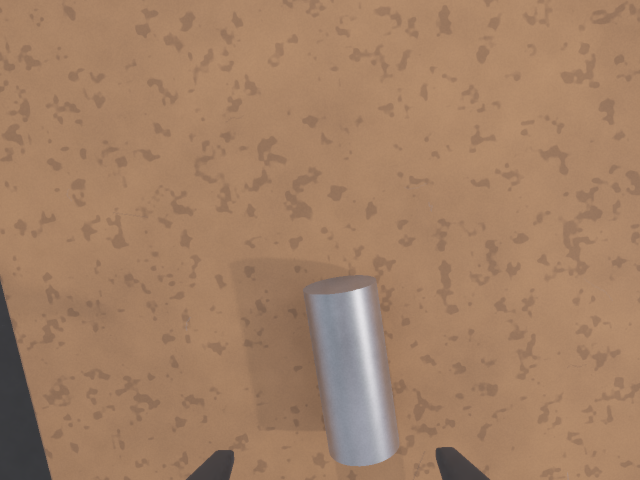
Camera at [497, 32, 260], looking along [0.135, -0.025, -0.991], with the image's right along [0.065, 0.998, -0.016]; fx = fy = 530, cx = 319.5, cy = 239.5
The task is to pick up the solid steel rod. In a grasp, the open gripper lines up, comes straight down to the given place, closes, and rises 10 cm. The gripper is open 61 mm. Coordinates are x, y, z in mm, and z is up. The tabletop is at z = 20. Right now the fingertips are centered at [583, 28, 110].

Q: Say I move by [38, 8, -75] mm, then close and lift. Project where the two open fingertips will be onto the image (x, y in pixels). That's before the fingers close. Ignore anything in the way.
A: [287, 443] and [422, 441]

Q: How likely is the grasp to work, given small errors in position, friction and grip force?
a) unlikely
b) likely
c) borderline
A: c

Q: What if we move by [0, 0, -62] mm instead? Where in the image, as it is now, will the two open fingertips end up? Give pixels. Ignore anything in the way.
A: [260, 376] and [406, 374]
